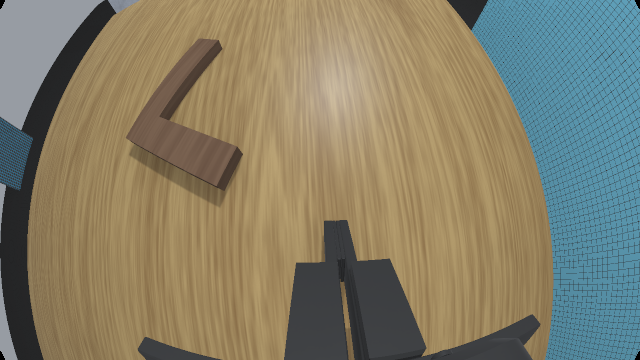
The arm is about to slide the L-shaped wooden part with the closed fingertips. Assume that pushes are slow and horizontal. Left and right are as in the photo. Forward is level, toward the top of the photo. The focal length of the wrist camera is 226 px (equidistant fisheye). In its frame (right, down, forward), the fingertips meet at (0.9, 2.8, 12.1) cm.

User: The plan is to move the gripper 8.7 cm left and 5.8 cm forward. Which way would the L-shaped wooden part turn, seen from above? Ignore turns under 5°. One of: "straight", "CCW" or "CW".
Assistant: straight

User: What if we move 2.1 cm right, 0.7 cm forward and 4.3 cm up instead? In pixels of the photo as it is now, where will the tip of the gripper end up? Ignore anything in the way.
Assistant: (396, 203)
